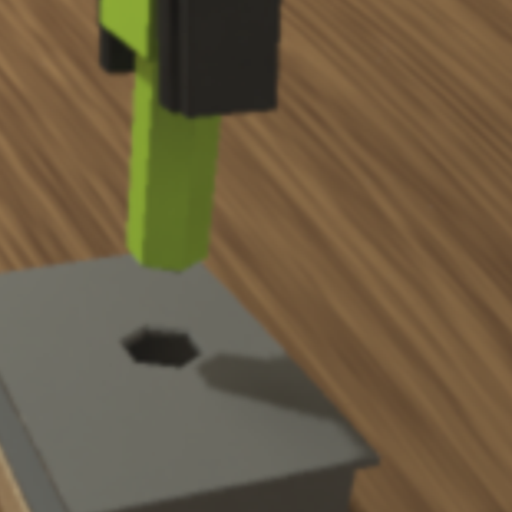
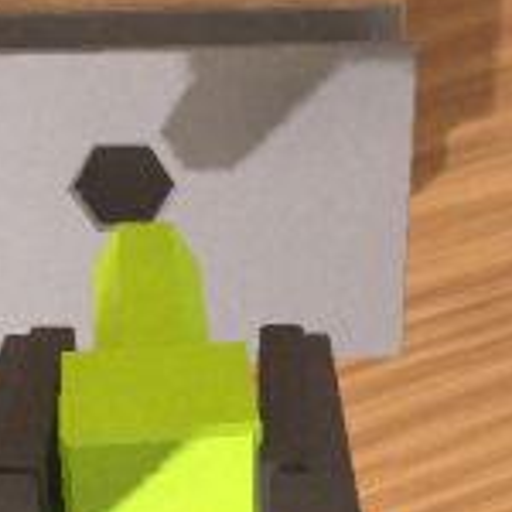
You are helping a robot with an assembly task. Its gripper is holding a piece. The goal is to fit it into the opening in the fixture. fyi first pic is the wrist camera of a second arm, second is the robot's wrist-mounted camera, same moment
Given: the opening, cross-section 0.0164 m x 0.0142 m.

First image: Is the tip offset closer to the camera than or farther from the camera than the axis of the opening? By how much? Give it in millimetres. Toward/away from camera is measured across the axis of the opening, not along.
4 mm closer

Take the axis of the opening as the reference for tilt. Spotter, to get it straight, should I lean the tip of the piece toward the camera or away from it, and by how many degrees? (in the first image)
Toward the camera, 2.5°

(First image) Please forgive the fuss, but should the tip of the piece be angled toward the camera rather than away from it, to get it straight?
Yes

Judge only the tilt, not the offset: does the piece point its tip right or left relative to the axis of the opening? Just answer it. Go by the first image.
left
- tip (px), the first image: (166, 255)
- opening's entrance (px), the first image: (163, 345)
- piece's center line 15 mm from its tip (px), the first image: (172, 182)
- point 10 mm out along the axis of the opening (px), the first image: (164, 301)
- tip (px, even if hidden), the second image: (146, 260)
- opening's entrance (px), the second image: (124, 187)
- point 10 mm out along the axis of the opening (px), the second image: (121, 215)
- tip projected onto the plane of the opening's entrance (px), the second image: (149, 196)
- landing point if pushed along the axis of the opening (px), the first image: (162, 356)

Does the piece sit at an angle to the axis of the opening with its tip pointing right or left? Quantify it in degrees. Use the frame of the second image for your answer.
3.0° left

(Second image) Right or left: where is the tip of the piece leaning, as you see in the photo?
left
